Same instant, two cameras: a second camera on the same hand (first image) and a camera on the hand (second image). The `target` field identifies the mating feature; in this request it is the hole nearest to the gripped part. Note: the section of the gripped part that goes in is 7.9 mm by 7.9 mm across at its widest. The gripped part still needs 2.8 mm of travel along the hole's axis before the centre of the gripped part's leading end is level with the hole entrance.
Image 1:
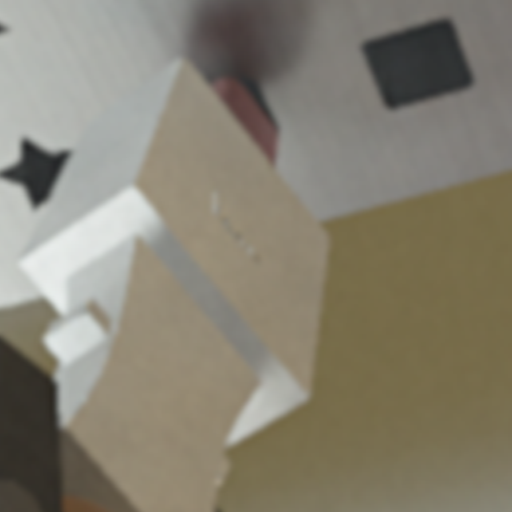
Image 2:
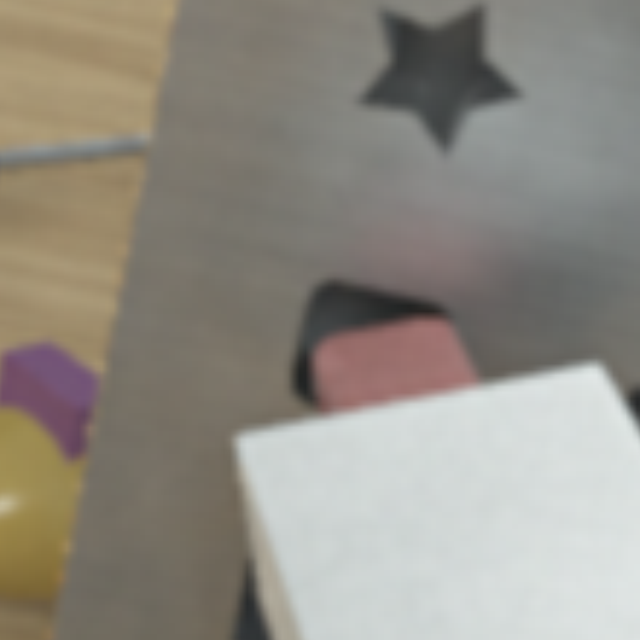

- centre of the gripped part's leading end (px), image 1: (223, 129)
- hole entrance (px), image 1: (225, 120)
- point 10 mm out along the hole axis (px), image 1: (225, 197)
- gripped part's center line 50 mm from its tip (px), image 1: (124, 466)
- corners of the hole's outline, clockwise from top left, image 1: (164, 99), (253, 73), (285, 141), (198, 166)
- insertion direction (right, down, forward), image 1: [0.03, -0.62, 0.79]
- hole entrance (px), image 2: (370, 353)
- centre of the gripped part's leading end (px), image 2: (388, 384)
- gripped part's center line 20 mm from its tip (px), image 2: (475, 581)
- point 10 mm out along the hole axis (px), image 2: (352, 435)
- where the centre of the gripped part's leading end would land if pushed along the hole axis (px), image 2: (392, 363)
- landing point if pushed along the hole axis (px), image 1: (223, 109)
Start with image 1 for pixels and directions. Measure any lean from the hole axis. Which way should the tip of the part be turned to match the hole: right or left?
Left
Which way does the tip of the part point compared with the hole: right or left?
Right
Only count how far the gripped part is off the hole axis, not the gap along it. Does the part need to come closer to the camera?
No.
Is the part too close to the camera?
Yes.
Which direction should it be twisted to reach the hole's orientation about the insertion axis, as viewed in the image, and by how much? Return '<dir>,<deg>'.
clockwise,18
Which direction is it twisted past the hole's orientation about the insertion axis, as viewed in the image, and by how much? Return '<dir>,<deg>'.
counterclockwise,18
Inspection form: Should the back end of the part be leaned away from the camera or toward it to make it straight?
The back end should be leaned 16° away from the camera.
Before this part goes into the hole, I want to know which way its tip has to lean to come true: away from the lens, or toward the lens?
Toward the lens
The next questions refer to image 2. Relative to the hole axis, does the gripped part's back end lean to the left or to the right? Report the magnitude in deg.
right, 18°
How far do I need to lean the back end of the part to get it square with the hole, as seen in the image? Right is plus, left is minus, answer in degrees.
-18°
